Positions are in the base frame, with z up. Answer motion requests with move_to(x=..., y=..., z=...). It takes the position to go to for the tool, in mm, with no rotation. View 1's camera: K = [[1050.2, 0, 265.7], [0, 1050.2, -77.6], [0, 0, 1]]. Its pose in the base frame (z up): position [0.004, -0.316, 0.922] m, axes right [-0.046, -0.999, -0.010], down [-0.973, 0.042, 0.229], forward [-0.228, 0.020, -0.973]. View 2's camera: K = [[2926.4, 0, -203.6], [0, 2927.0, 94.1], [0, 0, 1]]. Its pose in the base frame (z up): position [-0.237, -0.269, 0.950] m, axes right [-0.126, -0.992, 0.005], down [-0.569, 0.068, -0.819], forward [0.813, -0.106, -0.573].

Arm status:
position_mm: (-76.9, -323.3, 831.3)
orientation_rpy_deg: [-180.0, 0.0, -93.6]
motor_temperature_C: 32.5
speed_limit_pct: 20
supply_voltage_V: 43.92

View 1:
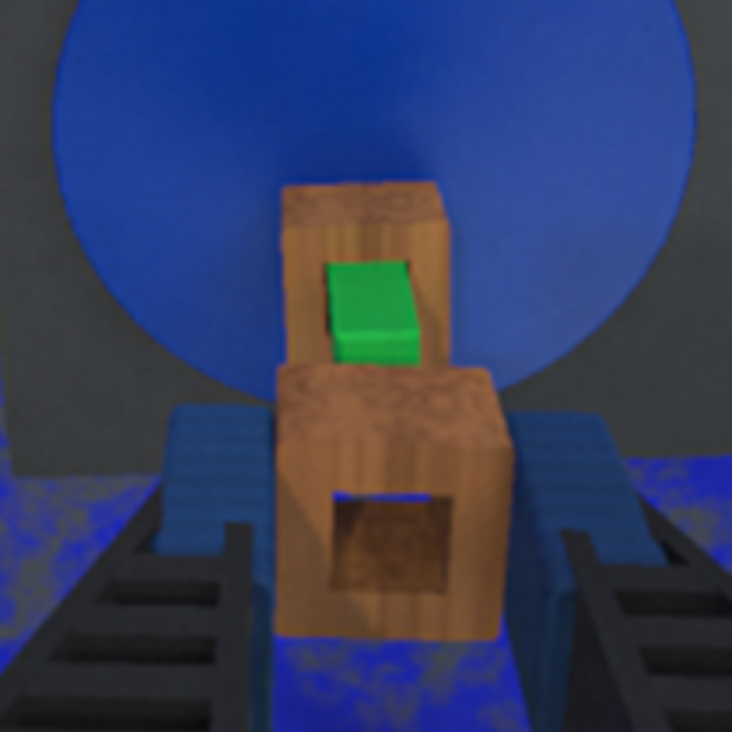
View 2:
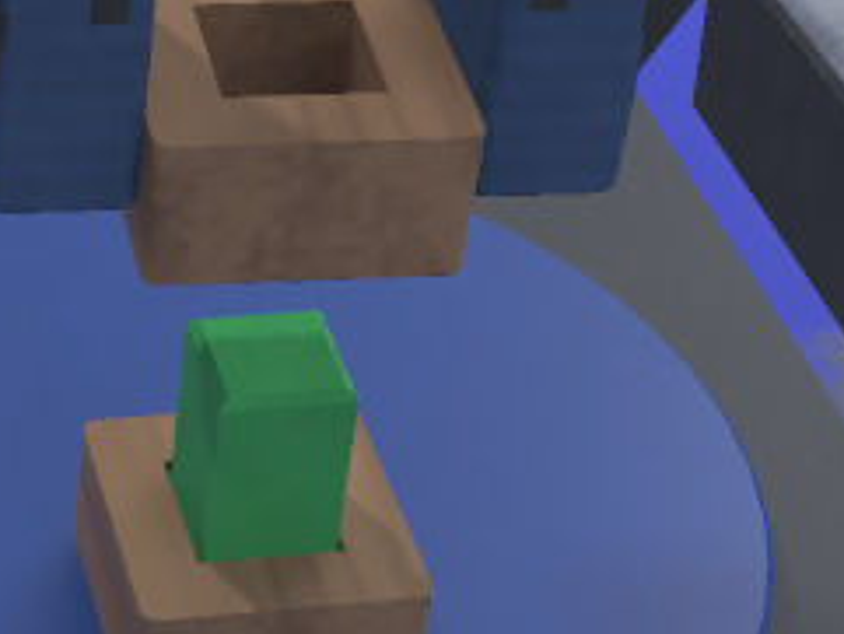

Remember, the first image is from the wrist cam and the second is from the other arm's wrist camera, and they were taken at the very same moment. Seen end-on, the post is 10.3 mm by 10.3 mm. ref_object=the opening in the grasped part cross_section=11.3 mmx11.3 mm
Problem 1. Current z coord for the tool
831.3

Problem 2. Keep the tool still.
move_to(x=-76.9, y=-323.3, z=831.3)
